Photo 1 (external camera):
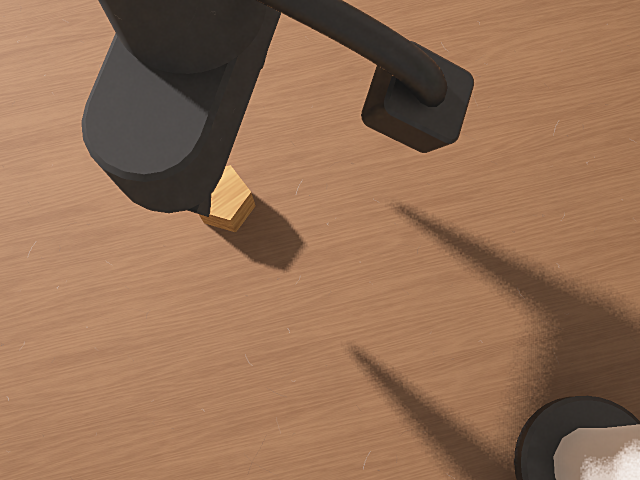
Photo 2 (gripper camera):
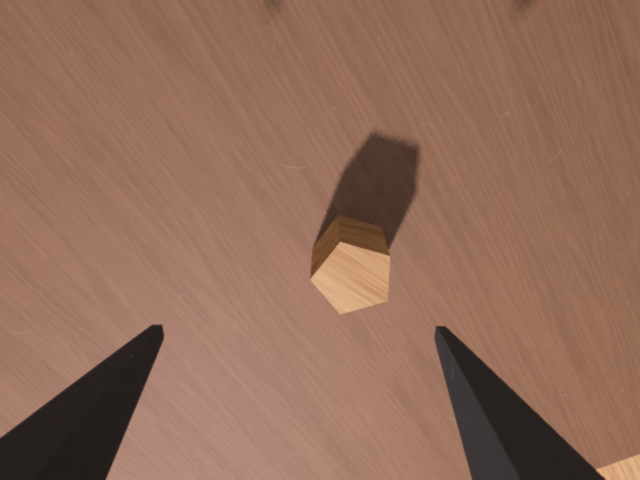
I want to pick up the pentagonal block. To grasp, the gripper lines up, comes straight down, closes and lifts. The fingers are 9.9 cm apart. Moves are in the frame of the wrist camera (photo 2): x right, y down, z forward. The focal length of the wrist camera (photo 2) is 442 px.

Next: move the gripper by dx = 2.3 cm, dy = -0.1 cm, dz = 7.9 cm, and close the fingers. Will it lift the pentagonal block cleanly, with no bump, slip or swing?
No

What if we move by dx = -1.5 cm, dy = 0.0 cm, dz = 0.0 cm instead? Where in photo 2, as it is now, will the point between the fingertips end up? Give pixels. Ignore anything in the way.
(258, 331)

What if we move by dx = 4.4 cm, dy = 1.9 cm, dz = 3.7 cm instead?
(401, 356)
